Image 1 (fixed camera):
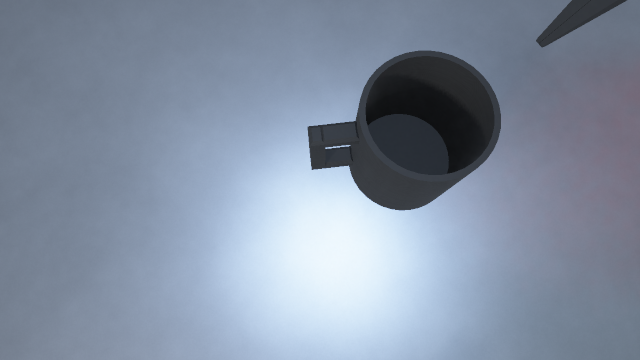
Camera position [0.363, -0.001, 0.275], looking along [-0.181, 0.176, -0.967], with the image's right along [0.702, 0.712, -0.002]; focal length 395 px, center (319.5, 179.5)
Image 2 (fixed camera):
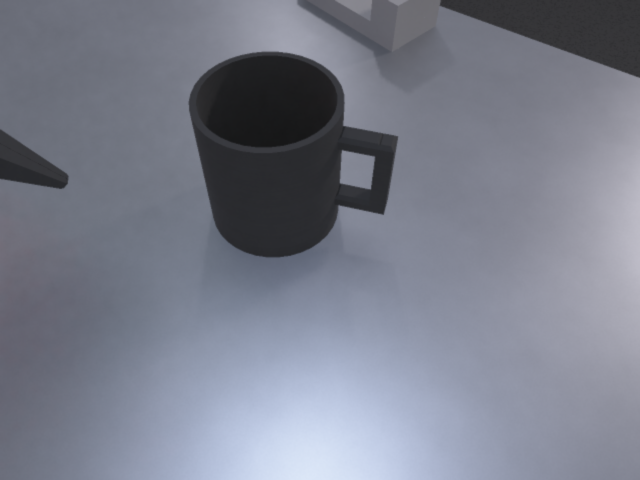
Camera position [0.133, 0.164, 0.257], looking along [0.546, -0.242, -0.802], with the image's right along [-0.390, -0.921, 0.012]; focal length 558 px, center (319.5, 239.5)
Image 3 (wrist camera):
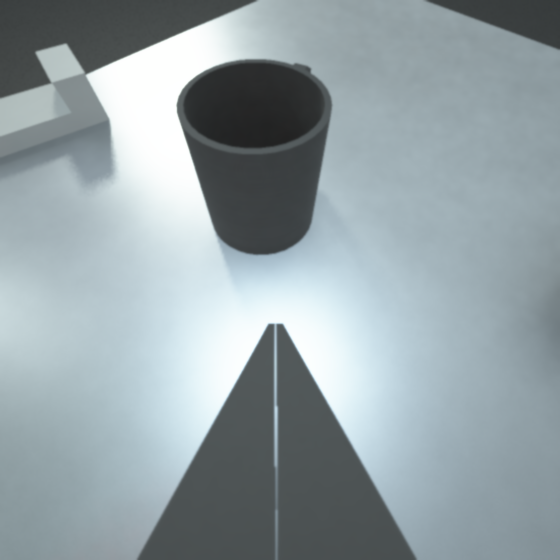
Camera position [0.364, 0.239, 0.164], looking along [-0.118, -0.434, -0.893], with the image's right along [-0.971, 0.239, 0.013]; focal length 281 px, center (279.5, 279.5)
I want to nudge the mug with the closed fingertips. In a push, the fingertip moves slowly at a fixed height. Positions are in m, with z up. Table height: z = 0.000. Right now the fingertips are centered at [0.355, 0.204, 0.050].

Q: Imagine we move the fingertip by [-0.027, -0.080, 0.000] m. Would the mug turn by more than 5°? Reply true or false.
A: true

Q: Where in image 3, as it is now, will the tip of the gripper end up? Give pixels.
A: [288, 180]

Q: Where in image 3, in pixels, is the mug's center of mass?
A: [263, 169]

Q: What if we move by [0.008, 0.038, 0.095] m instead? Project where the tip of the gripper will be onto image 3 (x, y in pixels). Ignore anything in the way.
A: [299, 499]

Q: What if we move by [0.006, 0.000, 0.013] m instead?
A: [259, 321]
